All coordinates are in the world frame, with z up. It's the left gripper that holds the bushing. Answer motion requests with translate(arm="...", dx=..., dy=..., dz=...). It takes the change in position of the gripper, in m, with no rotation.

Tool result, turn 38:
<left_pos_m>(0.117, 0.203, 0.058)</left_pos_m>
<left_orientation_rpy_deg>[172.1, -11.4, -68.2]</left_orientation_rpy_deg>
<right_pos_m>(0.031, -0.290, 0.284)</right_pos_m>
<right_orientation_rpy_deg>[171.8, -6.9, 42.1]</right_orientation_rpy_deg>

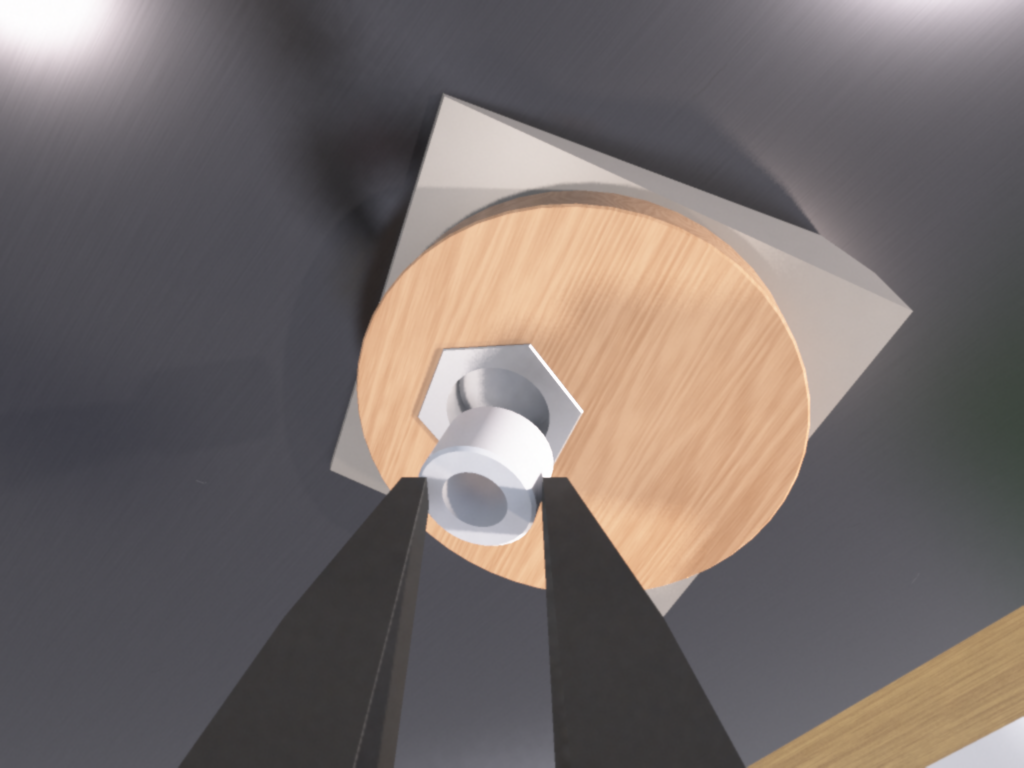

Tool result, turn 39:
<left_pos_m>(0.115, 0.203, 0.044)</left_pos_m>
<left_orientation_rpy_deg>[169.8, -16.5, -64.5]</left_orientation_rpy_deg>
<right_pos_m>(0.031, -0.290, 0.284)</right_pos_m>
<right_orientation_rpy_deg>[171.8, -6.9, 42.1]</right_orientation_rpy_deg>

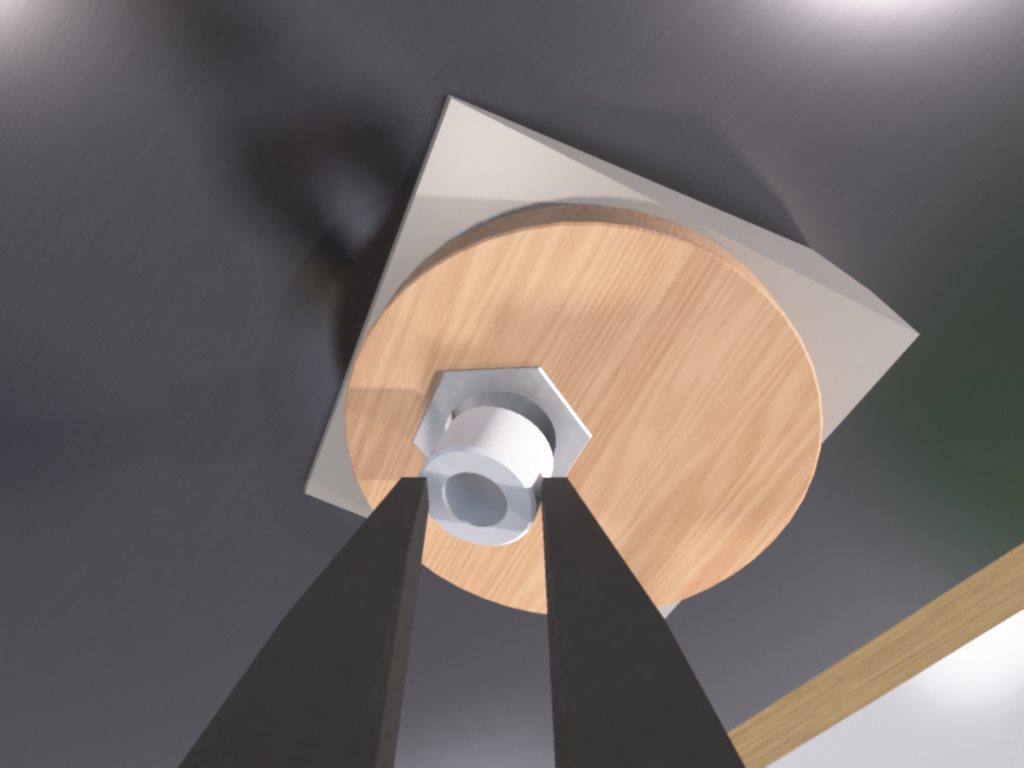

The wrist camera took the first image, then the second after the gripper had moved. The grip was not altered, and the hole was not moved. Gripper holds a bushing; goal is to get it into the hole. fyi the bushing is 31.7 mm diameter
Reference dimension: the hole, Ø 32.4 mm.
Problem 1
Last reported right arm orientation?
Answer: [171.8, -6.9, 42.1]

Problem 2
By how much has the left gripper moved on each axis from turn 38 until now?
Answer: (-0.002, 0.000, -0.014)

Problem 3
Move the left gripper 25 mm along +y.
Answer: translate(arm="left", dx=0.000, dy=0.025, dz=0.000)
